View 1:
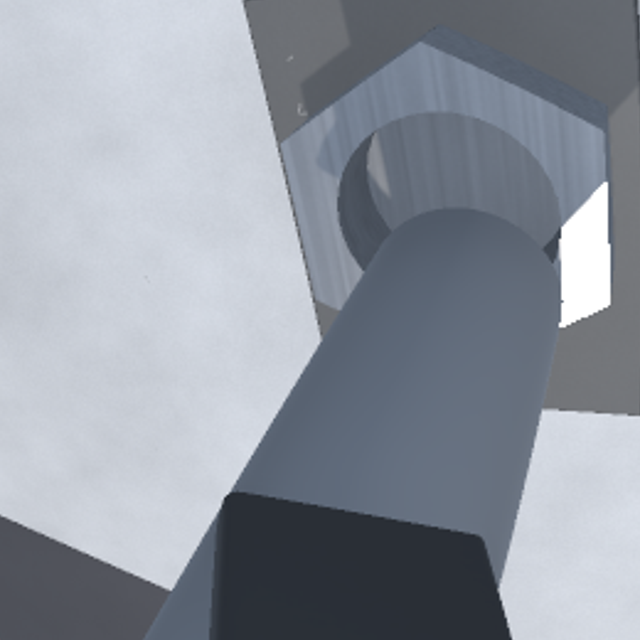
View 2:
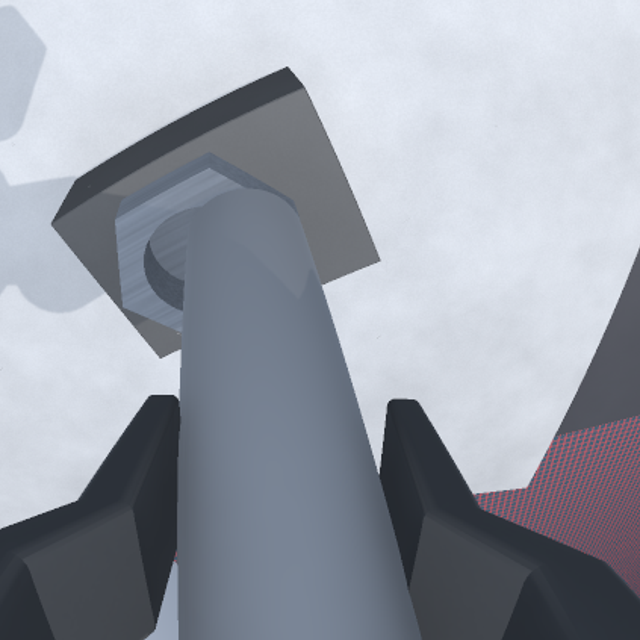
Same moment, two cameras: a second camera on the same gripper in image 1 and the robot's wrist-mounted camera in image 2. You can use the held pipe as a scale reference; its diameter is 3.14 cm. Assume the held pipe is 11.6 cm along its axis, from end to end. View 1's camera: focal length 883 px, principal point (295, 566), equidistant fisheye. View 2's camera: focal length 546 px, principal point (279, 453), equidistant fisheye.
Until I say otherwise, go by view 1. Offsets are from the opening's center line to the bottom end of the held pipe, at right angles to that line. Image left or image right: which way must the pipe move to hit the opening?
Image left

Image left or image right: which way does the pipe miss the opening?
Image right

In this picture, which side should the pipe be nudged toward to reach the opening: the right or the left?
It should be nudged toward the left.

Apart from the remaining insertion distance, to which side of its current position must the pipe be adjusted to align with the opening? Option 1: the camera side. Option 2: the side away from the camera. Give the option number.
1

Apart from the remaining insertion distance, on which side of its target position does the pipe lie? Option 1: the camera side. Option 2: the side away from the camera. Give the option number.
2
